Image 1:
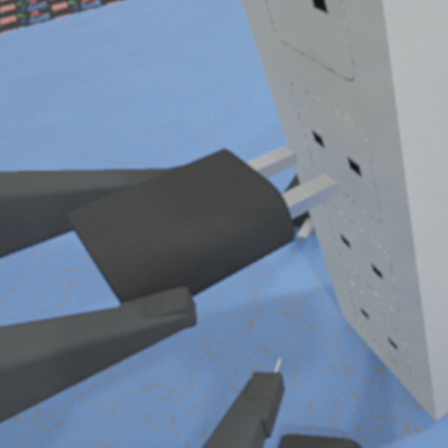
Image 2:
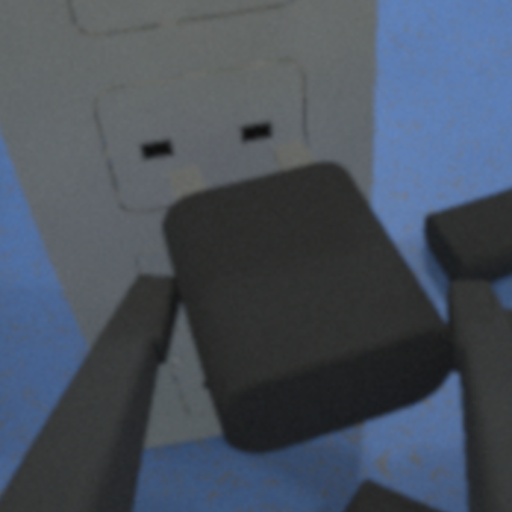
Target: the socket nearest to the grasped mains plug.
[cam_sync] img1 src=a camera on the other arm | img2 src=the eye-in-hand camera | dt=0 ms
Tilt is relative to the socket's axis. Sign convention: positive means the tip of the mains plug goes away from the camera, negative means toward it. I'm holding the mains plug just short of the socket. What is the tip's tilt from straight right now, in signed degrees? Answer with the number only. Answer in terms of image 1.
7
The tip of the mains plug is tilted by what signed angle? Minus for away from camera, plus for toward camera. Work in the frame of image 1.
-7°
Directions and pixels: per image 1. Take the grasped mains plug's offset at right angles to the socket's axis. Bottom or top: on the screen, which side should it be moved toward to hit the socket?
top
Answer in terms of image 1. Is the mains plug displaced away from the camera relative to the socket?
No
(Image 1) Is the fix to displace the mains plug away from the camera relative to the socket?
Yes
